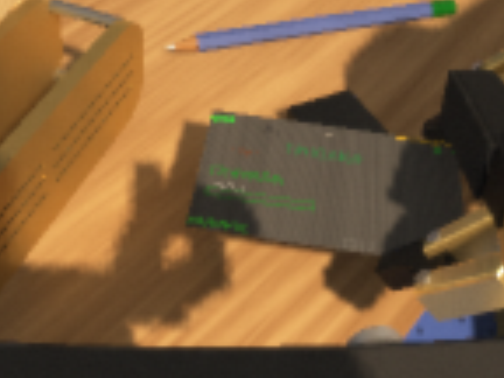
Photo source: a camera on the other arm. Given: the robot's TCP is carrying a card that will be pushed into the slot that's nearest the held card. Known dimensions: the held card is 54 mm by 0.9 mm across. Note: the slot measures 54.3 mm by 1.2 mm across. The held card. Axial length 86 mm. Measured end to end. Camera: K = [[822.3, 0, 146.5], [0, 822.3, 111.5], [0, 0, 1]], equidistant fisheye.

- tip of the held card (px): (200, 163)
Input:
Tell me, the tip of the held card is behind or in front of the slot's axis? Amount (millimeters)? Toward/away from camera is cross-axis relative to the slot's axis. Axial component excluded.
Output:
Unclear from this view: somewhere between 10 mm in front and 3 mm behind. A closer look or another angle would help.
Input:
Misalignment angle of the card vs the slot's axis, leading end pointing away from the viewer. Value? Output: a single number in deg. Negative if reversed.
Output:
-10
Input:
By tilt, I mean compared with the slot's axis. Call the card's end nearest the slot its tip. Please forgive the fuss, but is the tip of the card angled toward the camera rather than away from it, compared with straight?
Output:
Yes
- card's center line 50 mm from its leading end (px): (354, 186)
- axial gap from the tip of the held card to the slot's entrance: 37 mm
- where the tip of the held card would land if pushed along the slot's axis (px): (97, 129)
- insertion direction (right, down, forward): [-0.90, -0.29, 0.32]
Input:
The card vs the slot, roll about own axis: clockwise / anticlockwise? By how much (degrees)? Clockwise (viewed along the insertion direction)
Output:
0°
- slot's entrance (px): (97, 129)
